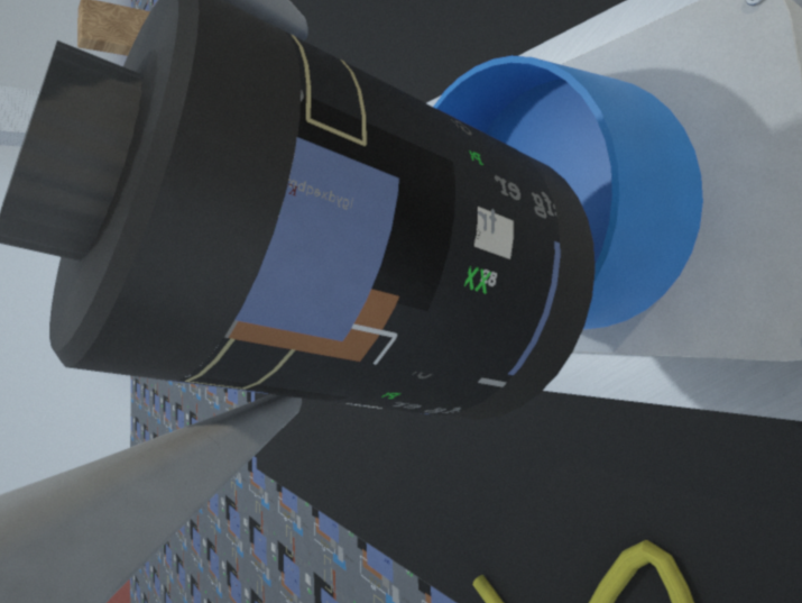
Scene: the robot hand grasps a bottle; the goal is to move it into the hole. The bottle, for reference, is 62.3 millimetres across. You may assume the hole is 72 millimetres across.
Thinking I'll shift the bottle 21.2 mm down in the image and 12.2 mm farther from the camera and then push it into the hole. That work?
Not yet. That move goes the wrong way. Swing the bottle's back end 14° down in the image, pivoting on its leading end. Move the bottle 21.2 mm up in the image and 12.2 mm farther from the camera. Then slide it straight in.
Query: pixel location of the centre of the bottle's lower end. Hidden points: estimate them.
[479, 281]
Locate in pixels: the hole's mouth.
[489, 197]
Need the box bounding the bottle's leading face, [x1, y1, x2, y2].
[399, 165, 590, 410]
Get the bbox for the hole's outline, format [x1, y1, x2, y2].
[407, 62, 611, 331]
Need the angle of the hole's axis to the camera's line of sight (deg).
44
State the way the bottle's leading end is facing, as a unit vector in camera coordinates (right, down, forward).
[0.82, 0.27, 0.51]
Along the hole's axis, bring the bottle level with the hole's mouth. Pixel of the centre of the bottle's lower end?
[524, 279]
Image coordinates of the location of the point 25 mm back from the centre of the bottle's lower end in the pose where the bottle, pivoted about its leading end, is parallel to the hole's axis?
[394, 285]
